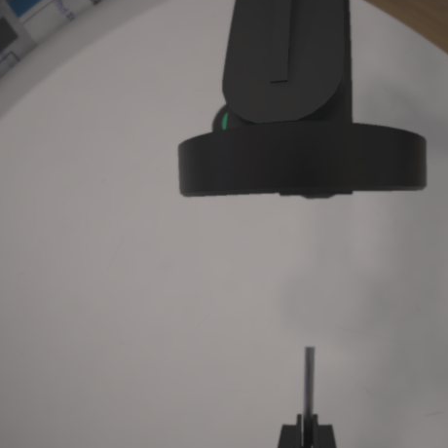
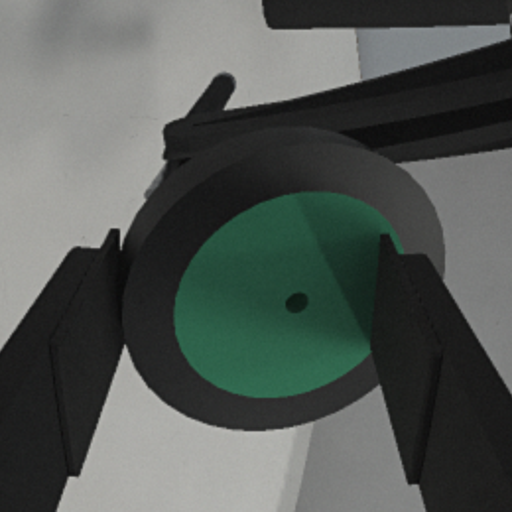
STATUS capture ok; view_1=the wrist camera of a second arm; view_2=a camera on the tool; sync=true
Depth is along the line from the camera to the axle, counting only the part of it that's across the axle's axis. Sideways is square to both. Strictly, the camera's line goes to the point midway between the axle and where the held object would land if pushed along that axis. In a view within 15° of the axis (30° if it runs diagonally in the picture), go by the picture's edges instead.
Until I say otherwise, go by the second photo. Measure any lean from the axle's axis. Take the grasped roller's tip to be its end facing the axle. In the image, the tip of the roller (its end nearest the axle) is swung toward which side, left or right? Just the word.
left
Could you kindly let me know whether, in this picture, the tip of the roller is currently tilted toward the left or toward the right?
The tip is tilted toward the left.
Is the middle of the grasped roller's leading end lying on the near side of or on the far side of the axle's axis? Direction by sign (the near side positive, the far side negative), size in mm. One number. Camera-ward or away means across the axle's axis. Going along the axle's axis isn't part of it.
11.9
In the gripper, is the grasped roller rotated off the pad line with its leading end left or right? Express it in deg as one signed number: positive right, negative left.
-18
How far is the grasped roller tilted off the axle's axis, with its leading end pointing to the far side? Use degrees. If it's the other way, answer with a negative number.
8
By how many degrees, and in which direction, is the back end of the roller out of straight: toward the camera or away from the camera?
8°, toward the camera
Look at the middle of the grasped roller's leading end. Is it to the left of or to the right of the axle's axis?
Right
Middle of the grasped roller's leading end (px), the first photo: (303, 189)
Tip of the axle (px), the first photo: (309, 346)
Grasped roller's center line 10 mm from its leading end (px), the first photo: (302, 143)
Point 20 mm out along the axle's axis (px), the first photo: (311, 279)
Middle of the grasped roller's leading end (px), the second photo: (275, 274)
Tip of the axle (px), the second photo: (150, 195)
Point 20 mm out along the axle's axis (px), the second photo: (126, 231)
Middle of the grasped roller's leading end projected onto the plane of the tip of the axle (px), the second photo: (285, 194)
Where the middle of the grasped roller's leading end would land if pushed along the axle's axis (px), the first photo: (298, 362)
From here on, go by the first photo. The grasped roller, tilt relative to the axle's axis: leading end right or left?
Right
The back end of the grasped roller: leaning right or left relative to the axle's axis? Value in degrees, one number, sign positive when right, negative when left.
-3
